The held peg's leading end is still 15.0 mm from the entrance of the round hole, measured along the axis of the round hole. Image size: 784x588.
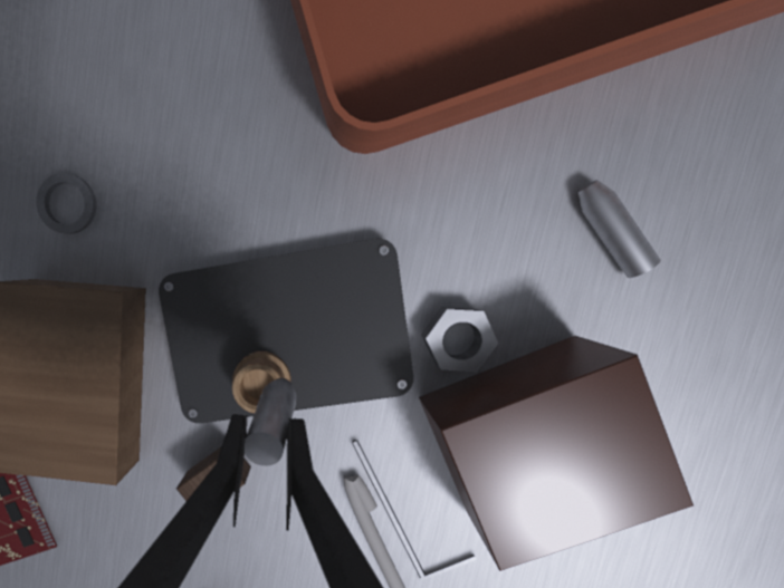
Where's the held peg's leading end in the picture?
(282, 386)
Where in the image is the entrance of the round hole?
(257, 388)
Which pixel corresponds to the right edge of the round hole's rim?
(276, 389)
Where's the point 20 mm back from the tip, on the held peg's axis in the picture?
(273, 414)
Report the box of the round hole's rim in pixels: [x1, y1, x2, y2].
[239, 370, 276, 406]
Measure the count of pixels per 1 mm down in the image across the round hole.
2.4
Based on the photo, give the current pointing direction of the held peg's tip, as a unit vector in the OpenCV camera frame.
[0.18, -0.44, 0.88]
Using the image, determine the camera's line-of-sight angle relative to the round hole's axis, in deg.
14
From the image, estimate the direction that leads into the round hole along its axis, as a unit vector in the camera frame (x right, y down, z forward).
[0.10, -0.16, 0.98]
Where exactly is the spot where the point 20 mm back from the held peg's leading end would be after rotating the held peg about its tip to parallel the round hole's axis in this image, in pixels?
(278, 399)
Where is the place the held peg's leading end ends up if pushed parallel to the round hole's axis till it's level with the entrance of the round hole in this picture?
(285, 378)
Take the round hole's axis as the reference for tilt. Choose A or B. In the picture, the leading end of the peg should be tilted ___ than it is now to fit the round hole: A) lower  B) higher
A
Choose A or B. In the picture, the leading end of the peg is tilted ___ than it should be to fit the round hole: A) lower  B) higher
B
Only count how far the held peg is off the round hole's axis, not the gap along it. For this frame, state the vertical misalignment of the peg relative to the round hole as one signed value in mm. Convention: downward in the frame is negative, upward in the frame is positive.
+4.6 mm
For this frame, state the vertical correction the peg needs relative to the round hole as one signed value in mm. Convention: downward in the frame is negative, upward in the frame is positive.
-4.6 mm
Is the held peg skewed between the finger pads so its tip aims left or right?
Right
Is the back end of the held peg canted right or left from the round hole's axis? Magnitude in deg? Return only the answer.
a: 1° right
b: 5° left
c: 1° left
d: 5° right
b
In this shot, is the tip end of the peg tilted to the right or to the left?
It's tilted to the right.
